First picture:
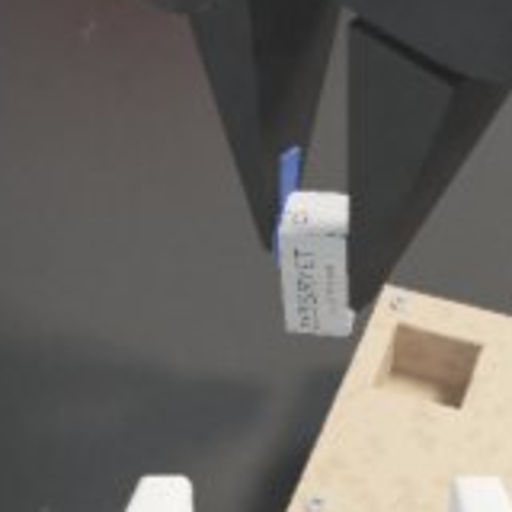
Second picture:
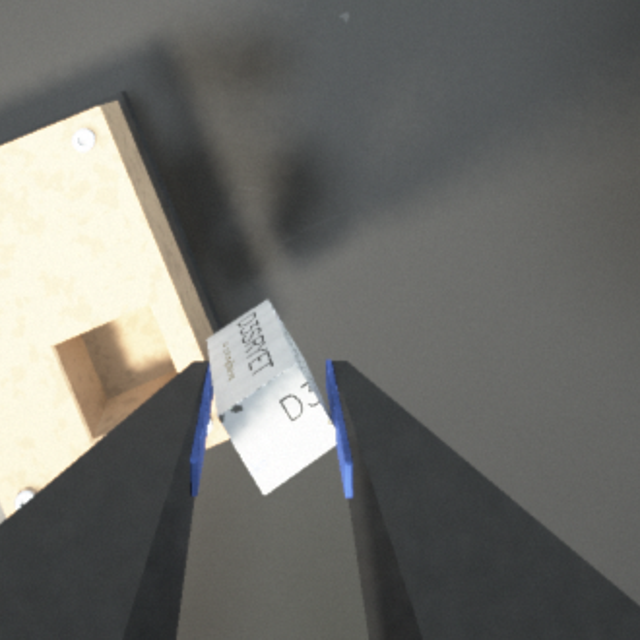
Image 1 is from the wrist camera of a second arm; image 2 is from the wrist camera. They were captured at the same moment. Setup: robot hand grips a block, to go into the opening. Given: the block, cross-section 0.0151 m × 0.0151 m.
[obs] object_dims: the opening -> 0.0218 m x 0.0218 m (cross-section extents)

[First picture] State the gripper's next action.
Swing the block's rear end 4.7 degrees right, pivoting on its leading end. Turn it 8.4 degrees clockwise, as seen from its rear end. Shift the block 26.3 mm right and 12.2 mm towards the camera. Then push it straight in.

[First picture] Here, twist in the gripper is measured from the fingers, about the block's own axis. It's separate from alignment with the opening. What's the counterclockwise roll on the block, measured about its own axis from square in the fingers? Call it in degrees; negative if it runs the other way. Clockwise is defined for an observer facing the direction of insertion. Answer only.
+30.5

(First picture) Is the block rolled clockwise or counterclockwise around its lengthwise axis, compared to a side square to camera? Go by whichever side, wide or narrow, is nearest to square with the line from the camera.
Clockwise
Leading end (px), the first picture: x=323, y=312
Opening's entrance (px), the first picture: x=427, y=363
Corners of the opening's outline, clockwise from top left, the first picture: x=396, y=321, x=483, y=344, x=460, y=408, x=370, y=384
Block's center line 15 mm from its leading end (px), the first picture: x=320, y=264
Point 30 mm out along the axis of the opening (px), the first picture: x=442, y=270
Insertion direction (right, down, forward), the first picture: [-0.03, 0.58, 0.81]
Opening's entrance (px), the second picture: x=121, y=373
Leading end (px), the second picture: x=255, y=349
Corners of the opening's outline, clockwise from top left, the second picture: x=53, y=346, x=149, y=305, x=188, y=399, x=92, y=441
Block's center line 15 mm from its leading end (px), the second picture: x=266, y=384
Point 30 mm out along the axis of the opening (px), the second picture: x=89, y=465
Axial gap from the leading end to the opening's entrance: 1.6 mm
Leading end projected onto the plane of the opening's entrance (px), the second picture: x=255, y=345
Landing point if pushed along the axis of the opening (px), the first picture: x=322, y=317

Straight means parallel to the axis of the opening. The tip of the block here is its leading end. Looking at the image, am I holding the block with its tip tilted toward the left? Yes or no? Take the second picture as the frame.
Yes
